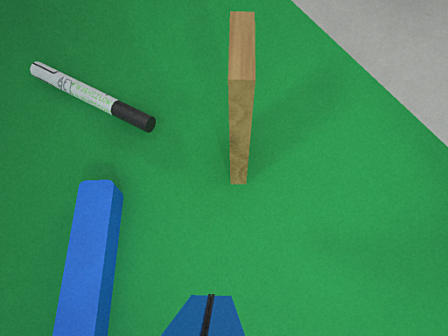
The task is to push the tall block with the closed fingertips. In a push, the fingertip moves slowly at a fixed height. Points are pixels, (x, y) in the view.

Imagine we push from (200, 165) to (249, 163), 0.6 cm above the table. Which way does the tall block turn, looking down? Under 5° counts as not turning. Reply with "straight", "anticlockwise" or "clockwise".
anticlockwise
